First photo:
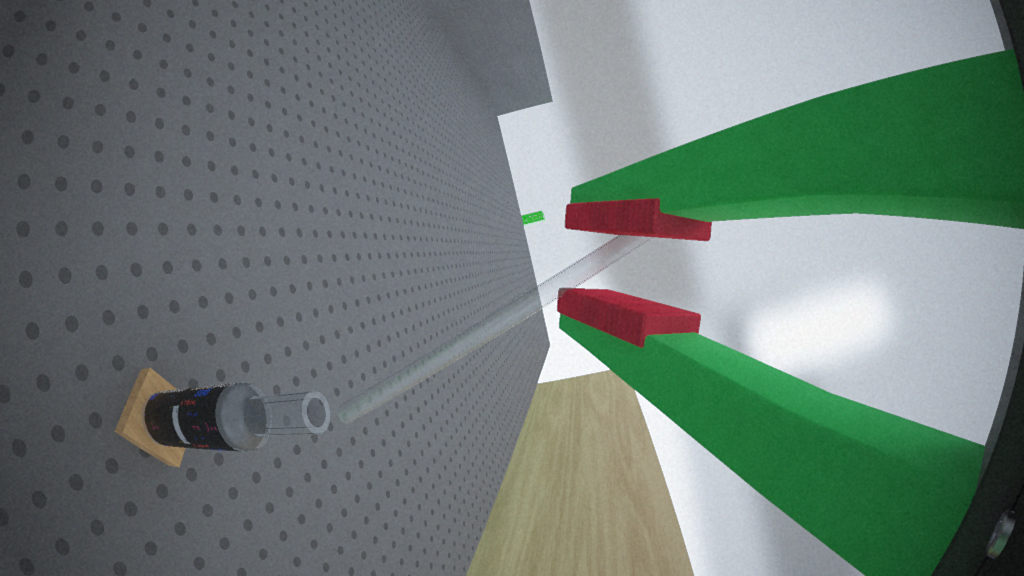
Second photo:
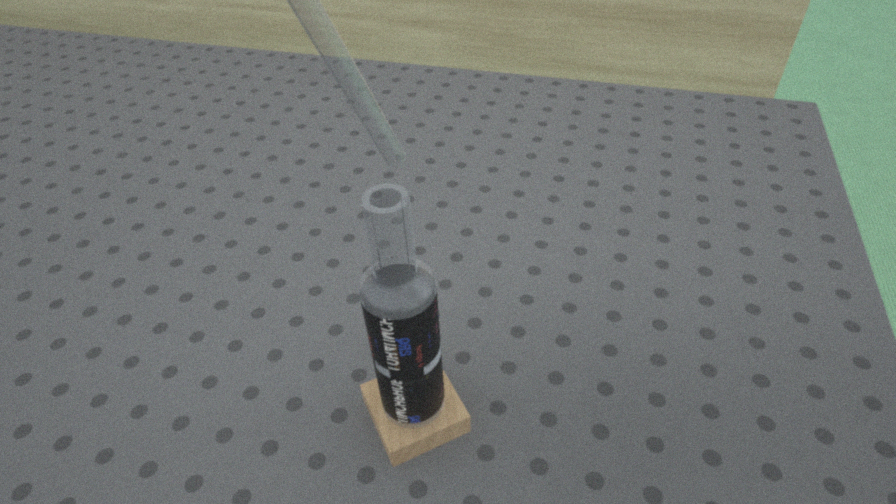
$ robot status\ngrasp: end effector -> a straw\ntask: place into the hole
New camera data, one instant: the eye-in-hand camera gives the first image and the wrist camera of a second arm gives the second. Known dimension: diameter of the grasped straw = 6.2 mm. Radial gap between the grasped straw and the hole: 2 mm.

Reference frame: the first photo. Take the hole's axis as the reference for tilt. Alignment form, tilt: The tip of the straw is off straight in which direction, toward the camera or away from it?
The tip is off straight by 4° toward the camera.

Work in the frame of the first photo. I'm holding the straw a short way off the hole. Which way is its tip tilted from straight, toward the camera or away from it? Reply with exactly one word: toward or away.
toward

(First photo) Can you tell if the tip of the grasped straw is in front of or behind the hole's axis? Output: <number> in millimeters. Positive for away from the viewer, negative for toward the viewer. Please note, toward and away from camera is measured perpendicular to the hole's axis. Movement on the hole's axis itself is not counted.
-5.0

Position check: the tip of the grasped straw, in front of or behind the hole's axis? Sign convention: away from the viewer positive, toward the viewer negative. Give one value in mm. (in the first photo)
-5.0

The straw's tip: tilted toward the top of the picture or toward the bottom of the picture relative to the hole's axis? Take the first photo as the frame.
down

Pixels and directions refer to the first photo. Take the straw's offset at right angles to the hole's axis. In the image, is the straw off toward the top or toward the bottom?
Bottom

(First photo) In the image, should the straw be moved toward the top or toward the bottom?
Top
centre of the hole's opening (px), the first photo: [316, 412]
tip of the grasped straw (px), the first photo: [343, 414]
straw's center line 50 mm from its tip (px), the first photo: [478, 334]
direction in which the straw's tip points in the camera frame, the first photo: [-0.85, 0.52, 0.01]
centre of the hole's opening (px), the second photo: [385, 198]
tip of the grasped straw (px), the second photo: [396, 158]
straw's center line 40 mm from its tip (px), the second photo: [332, 49]
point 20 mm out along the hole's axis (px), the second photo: [377, 141]
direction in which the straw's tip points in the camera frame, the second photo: [0.30, 0.50, 0.81]
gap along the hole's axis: 15.3 mm
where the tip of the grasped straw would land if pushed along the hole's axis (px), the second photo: [401, 200]
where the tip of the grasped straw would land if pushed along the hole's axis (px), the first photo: [307, 417]

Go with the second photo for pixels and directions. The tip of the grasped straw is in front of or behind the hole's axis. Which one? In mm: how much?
in front, 2.4 mm

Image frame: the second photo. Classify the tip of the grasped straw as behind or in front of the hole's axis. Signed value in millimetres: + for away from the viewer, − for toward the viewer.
-2.4

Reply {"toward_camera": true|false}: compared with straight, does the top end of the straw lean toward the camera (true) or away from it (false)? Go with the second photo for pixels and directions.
{"toward_camera": true}

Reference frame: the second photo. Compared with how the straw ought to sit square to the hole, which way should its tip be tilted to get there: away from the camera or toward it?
Toward it

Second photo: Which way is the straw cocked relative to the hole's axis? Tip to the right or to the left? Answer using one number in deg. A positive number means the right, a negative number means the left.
17

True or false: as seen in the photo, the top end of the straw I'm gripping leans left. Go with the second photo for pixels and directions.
True
